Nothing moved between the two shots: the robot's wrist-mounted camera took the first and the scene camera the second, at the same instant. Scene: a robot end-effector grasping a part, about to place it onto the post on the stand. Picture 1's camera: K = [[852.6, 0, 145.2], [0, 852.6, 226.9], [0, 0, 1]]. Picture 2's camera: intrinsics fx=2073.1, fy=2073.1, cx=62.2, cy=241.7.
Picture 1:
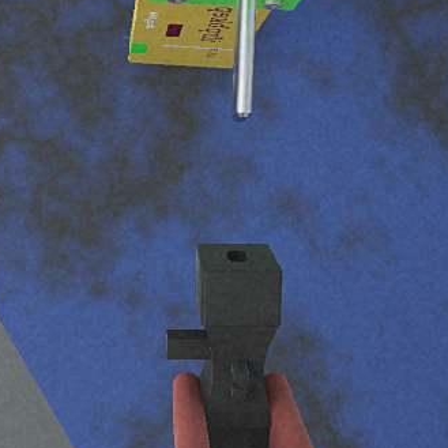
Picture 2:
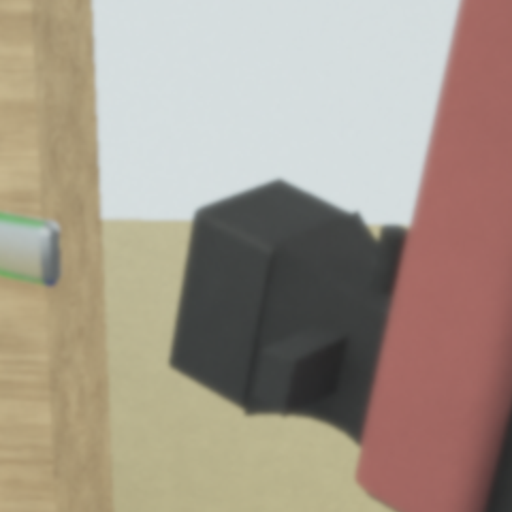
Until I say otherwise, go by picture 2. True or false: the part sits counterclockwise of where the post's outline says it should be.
True.

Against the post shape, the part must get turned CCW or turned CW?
CW

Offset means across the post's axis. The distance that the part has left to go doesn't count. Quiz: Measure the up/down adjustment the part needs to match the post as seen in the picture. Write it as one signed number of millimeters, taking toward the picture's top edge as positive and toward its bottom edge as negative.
-1.7 mm

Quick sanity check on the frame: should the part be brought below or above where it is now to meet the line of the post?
Below

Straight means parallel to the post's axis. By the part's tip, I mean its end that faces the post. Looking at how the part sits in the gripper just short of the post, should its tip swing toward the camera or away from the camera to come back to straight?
Its tip should swing 9° away from the camera.

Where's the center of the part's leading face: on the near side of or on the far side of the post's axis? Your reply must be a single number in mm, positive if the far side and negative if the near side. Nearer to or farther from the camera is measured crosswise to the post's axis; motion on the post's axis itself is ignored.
-0.6

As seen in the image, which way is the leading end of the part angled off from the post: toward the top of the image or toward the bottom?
top

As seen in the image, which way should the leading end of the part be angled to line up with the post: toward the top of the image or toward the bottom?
bottom
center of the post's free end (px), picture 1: (241, 120)
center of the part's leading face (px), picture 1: (237, 256)
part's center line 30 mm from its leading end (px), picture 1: (233, 412)
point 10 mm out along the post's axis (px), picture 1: (238, 175)
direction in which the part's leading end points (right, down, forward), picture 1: [0.00, -0.97, -0.23]
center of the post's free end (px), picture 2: (55, 254)
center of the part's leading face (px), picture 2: (223, 271)
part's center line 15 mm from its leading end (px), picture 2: (343, 335)
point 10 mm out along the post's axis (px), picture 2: (120, 268)
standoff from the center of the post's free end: 24.6 mm
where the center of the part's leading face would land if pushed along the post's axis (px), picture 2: (55, 238)
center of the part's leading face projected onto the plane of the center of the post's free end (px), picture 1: (243, 118)
